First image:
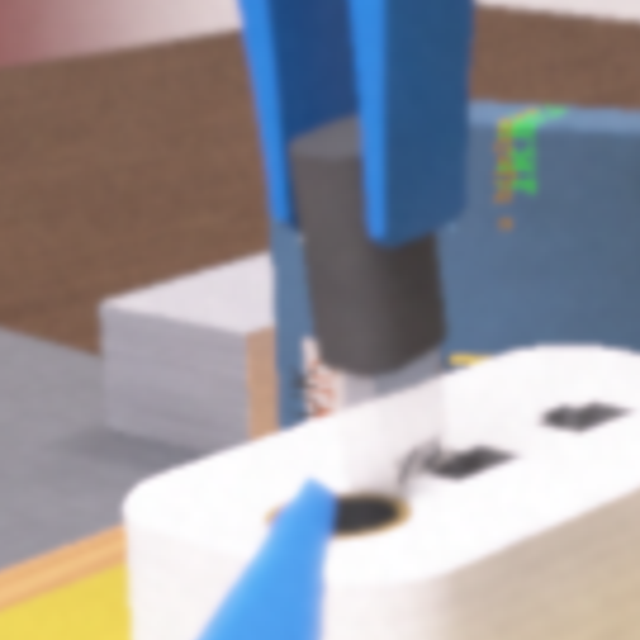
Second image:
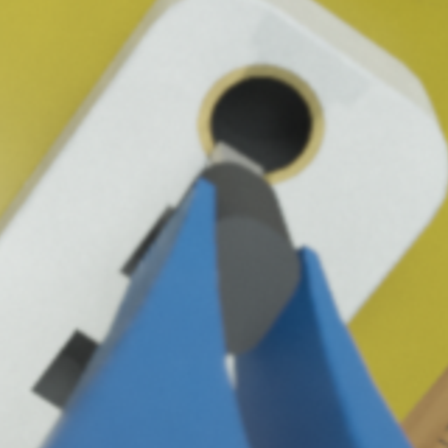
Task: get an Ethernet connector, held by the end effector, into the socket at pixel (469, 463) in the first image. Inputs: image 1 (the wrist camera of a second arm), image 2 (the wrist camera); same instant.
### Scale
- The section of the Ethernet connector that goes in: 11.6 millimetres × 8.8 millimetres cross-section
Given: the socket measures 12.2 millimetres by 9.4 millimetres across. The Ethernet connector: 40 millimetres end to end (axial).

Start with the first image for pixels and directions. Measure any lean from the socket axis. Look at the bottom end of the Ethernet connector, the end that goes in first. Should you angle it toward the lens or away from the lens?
toward

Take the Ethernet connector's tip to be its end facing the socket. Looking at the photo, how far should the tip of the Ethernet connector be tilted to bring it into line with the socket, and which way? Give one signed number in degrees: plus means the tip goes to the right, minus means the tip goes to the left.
-5°

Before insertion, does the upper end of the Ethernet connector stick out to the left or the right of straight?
left

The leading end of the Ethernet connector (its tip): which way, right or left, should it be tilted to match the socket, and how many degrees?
Left, 5°

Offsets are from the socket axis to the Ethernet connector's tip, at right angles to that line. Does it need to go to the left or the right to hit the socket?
right

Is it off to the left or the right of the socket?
left

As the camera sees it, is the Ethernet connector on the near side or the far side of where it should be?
the near side
